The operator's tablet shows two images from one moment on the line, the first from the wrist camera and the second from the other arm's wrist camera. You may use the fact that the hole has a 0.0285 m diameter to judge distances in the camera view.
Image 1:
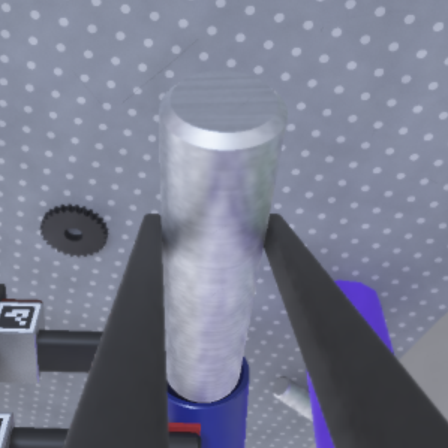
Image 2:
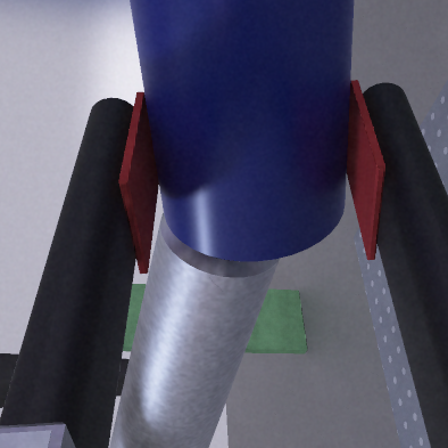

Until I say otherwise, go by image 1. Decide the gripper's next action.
Swing the gripped shaft's back end 17.0° to the far side, pivoting on its tip. Shift the gripped shaft 5.5 mm to the far side. Then guide it straight in.
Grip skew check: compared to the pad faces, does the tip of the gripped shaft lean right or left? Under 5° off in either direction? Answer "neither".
neither
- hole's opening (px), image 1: [198, 367]
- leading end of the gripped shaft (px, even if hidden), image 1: [201, 368]
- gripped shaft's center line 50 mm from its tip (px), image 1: [209, 269]
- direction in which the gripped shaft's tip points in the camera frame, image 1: [0.02, 0.71, 0.70]
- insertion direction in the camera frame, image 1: [0.03, 0.89, 0.46]
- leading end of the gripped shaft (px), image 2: [225, 223]
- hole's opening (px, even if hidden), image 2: [254, 200]
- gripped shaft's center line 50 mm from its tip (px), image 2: [175, 391]
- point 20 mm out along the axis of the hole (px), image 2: [259, 282]
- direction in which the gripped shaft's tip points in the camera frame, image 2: [0.26, -0.80, -0.53]
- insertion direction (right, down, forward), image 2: [-0.04, -0.83, -0.56]
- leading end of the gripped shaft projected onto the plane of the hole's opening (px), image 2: [223, 201]
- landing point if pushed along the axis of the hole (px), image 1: [201, 380]
